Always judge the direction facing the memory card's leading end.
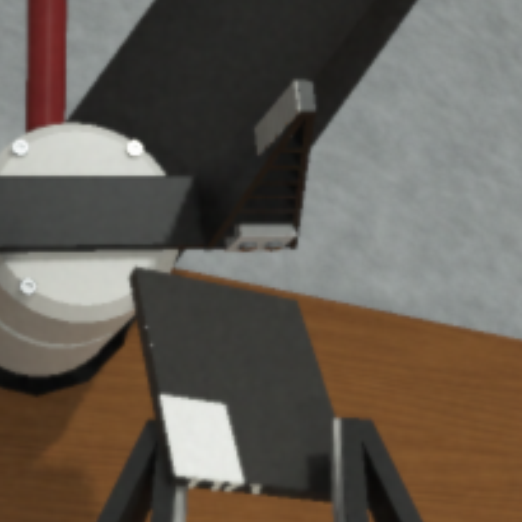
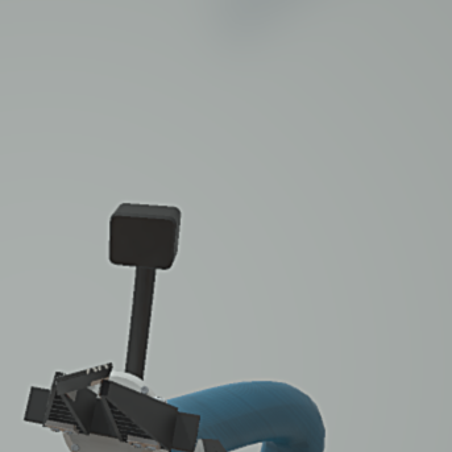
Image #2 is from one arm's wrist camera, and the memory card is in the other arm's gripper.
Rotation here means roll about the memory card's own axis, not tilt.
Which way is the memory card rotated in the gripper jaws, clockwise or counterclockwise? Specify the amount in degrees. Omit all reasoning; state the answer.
counterclockwise, 28°
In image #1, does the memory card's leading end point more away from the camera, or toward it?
away
